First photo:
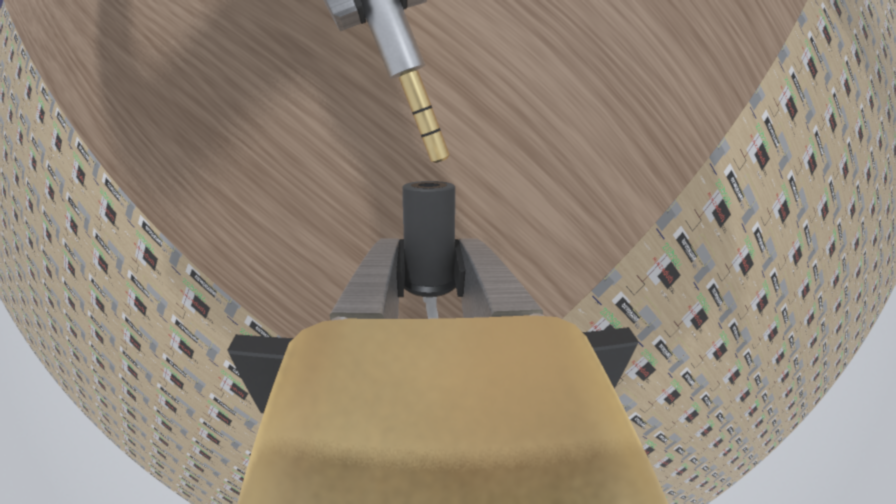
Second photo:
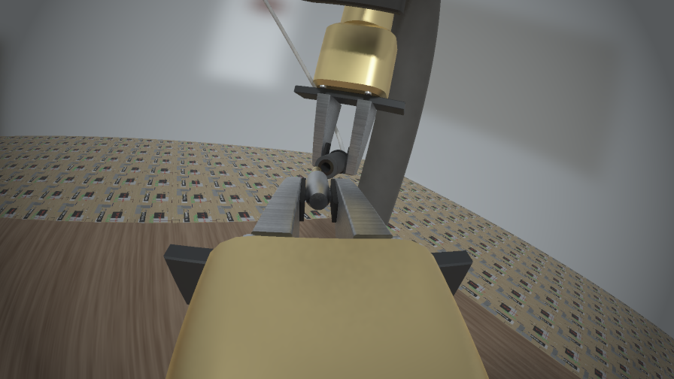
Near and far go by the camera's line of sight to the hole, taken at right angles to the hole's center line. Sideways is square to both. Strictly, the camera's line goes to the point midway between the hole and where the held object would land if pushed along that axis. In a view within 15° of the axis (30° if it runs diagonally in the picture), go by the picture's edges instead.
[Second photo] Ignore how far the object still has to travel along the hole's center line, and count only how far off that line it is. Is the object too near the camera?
No

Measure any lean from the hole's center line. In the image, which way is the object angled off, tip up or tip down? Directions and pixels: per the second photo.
Tip up

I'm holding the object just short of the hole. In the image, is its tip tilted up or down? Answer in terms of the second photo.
Up

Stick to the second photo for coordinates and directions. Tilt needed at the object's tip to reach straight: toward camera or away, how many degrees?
Toward, 18.1°

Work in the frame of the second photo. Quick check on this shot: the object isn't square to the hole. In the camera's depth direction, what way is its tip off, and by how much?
Away from the camera, 18.1°

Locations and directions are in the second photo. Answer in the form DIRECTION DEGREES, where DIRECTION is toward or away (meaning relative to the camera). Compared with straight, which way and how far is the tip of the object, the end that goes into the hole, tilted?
away 18.1
